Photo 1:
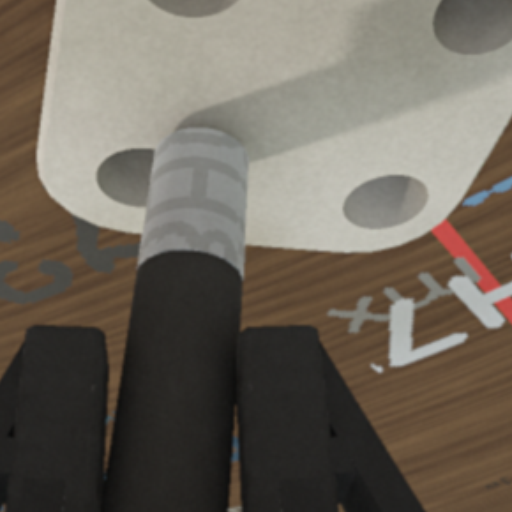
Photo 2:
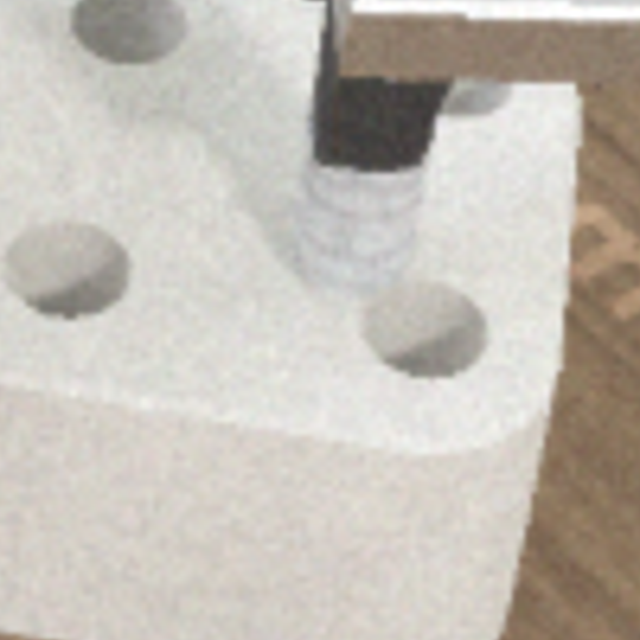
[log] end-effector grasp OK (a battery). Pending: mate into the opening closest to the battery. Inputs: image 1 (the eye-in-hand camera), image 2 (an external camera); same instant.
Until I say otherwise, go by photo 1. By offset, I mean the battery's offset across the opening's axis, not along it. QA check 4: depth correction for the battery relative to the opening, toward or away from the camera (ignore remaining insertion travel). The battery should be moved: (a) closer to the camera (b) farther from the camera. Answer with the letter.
b

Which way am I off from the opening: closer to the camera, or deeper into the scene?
Closer to the camera.

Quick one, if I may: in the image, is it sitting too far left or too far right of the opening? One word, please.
right

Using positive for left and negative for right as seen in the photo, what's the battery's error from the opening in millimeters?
-7 mm

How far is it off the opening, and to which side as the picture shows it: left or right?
7 mm to the right

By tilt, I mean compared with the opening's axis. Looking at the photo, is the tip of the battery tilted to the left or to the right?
To the right.
